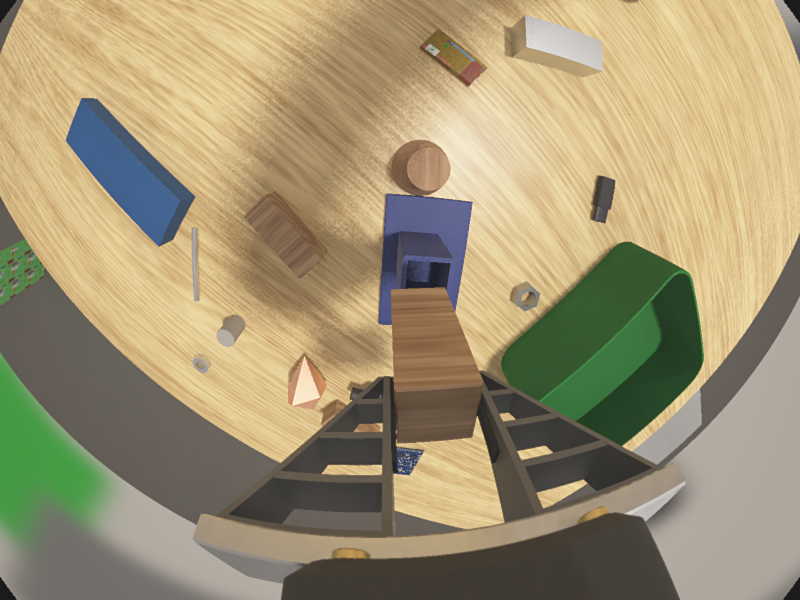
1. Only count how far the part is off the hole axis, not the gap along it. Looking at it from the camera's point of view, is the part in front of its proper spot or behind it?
front
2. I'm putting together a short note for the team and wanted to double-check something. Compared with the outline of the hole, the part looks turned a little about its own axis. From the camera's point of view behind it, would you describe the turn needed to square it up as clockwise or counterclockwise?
Clockwise
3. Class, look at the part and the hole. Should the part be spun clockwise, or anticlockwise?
clockwise
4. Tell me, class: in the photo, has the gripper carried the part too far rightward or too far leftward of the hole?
It has carried it too far leftward.
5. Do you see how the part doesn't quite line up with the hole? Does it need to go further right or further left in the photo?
It needs to go further right.
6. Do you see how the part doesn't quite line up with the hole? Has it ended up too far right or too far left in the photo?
It's ended up too far left.
